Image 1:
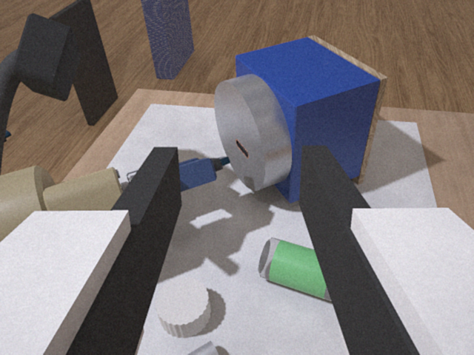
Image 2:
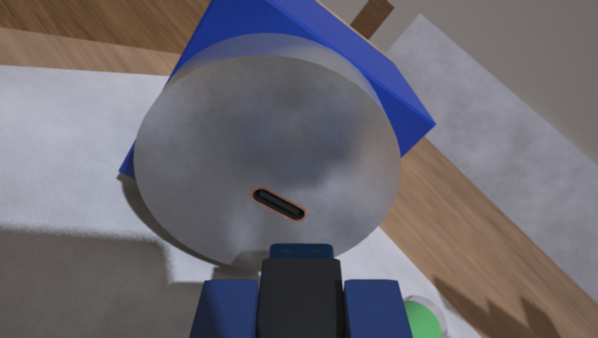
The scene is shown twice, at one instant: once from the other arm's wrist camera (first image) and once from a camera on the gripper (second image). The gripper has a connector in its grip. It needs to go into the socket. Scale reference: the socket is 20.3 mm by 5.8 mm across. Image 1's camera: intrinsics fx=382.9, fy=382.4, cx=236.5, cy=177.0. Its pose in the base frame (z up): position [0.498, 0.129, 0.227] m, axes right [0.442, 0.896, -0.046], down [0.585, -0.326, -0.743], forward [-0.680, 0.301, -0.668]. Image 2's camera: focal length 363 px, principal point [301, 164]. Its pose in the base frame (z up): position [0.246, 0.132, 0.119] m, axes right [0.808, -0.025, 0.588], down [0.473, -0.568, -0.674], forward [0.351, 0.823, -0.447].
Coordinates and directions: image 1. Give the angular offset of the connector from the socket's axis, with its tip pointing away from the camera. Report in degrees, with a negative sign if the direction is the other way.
-2
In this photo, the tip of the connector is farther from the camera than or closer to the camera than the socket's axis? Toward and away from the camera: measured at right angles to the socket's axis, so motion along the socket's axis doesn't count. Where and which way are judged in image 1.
Closer
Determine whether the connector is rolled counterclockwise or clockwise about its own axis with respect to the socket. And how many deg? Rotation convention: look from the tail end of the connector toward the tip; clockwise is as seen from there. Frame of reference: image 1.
Counterclockwise, 36°
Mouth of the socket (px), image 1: [242, 148]
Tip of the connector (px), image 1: [225, 159]
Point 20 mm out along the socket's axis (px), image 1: [218, 156]
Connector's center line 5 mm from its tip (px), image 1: [219, 162]
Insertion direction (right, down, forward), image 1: [0.90, -0.33, 0.30]
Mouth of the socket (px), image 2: [279, 204]
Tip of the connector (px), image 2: [301, 248]
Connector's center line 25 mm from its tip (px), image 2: [300, 325]
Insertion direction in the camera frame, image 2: [-0.02, -0.57, 0.82]
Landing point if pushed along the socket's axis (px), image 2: [300, 211]
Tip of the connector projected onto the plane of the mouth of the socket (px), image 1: [246, 152]
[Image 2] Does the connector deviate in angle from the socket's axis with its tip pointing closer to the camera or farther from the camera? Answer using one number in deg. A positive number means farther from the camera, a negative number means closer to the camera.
-2
